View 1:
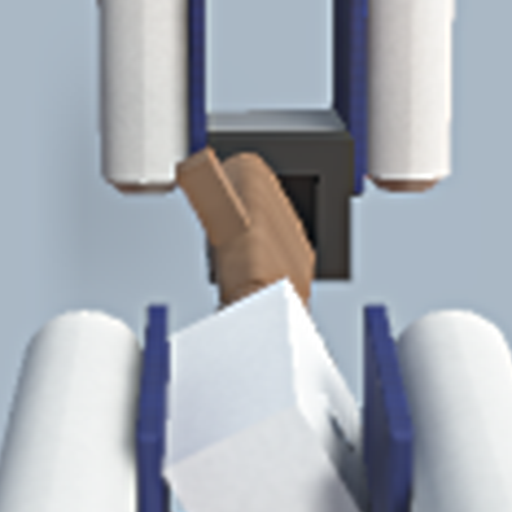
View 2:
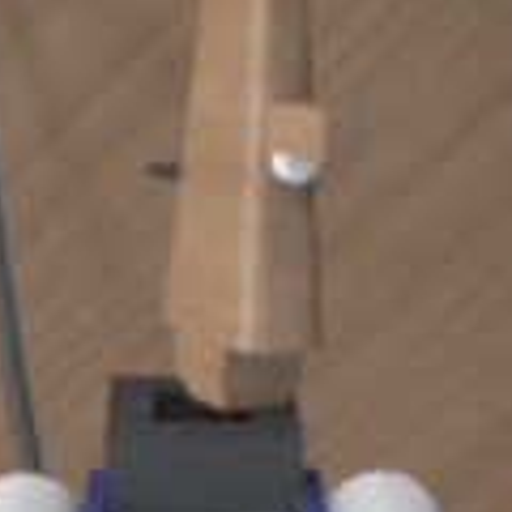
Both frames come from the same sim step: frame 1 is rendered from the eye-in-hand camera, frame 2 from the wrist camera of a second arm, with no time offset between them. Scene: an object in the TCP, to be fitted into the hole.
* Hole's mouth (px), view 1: (281, 212)
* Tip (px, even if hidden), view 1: (254, 207)
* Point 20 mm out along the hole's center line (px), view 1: (294, 251)
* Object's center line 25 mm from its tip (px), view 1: (259, 286)
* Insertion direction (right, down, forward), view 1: [-0.06, -0.20, 0.98]
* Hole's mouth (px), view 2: (202, 405)
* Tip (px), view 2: (237, 401)
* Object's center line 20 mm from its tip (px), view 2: (247, 159)
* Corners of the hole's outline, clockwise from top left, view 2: (153, 389), (248, 389), (253, 422), (153, 423)
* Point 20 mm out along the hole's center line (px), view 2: (202, 170)
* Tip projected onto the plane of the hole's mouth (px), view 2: (237, 408)
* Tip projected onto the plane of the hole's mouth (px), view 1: (254, 206)
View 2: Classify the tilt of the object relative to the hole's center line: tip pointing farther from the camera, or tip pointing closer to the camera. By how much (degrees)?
7° closer
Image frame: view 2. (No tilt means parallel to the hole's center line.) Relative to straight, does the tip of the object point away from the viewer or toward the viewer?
toward
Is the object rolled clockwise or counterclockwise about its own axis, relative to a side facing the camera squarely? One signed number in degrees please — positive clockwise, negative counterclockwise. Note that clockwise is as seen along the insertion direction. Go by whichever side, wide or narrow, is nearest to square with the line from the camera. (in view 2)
-31
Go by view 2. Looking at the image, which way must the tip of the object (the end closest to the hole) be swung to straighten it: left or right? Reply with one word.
right
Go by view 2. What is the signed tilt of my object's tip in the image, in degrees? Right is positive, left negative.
-2°
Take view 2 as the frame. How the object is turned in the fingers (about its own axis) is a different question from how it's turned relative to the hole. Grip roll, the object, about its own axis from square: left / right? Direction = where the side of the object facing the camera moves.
Right
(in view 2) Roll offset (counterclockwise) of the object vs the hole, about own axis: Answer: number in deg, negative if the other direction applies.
28
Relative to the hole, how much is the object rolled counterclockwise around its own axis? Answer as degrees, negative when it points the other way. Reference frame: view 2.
28
